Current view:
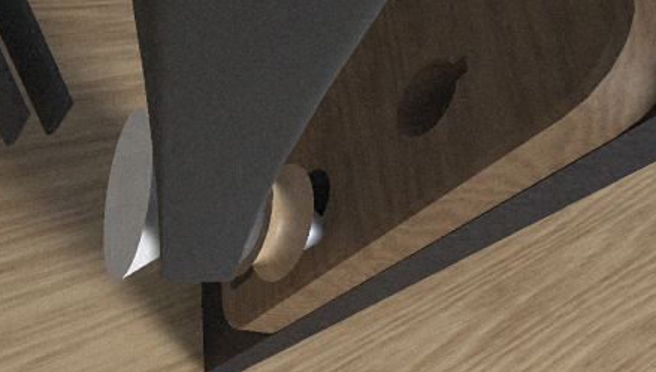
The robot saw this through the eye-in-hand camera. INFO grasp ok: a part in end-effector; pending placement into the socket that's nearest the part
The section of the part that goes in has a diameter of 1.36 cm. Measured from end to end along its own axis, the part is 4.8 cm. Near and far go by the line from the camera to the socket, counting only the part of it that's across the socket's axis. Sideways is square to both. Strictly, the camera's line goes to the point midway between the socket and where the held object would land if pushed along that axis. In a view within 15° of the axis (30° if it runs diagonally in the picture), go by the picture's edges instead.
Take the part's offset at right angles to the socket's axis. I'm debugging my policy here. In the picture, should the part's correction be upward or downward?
Upward
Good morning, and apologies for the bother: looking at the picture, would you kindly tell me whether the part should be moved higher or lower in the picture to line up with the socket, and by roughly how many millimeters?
Higher, by 6.6 mm
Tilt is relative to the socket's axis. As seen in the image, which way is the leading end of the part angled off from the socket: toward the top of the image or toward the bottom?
top
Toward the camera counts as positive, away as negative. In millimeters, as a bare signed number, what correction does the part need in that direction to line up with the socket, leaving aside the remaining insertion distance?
-9.4
